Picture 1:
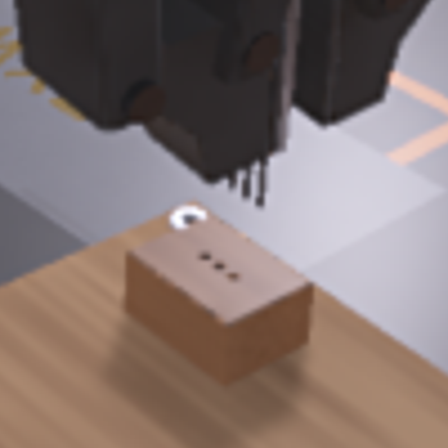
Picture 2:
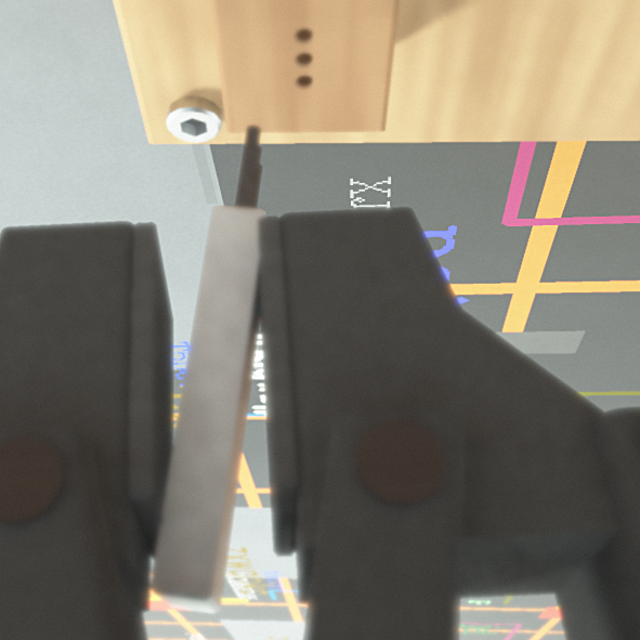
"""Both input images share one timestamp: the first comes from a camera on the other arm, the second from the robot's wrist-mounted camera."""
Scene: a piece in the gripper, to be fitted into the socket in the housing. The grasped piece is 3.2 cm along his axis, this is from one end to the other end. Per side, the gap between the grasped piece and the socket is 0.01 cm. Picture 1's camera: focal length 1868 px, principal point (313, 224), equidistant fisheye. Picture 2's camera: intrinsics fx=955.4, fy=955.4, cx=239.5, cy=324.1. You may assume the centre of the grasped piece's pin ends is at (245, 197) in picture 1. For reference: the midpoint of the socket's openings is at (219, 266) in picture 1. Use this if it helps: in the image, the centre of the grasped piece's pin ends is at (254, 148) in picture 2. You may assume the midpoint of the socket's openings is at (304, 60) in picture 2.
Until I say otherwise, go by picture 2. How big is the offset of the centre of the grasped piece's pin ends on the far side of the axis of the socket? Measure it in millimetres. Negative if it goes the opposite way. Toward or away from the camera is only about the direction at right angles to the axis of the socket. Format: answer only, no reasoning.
0.1
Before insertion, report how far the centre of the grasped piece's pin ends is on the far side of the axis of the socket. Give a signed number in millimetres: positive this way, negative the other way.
0.1
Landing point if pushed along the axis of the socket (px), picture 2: (258, 60)
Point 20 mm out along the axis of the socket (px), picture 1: (227, 121)
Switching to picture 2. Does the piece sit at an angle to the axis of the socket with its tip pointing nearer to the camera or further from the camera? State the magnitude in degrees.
Nearer, 5 degrees
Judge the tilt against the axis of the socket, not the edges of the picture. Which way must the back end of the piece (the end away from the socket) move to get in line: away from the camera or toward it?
Toward it
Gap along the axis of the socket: 8.3 mm
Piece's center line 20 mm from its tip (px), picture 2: (215, 410)
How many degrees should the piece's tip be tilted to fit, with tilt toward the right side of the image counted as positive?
-5°
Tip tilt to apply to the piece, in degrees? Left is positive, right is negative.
+5°
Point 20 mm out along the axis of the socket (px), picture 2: (301, 289)
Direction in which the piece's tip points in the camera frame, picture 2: [0.13, -0.93, 0.35]
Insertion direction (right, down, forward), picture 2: [0.04, -0.90, 0.44]
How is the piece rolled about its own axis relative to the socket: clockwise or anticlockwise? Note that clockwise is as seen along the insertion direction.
Clockwise
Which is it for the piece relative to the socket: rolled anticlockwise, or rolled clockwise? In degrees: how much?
Clockwise, 2 degrees
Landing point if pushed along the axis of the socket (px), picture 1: (241, 255)
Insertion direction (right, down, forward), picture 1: [-0.08, 0.82, 0.56]
